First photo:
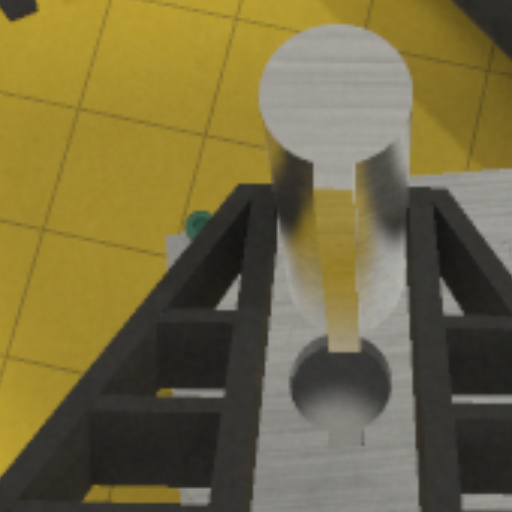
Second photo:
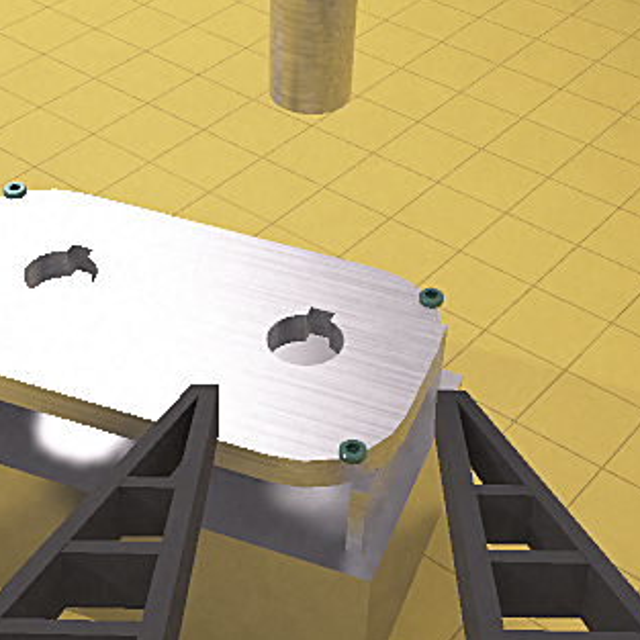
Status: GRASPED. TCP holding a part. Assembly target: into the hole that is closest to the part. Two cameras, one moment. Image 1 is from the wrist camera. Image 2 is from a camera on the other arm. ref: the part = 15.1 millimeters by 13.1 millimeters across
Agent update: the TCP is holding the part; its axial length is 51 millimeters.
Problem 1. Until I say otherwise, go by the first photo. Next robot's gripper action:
Roll the part 6 degrees anticlockwise, as seen from its top. Then slide it straight in.
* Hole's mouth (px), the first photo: (340, 382)
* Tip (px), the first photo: (345, 278)
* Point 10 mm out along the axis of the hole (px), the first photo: (341, 365)
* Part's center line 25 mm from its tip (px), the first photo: (341, 200)
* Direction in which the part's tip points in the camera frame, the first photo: [0.02, 0.33, 0.94]
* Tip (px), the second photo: (309, 91)
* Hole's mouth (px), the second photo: (305, 339)
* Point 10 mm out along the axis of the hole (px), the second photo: (306, 297)
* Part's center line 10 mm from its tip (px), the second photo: (312, 33)
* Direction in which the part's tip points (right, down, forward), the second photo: [-0.04, 0.68, 0.73]
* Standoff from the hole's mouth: 51.4 mm
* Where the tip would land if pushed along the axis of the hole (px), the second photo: (303, 339)
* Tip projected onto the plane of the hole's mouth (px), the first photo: (342, 381)
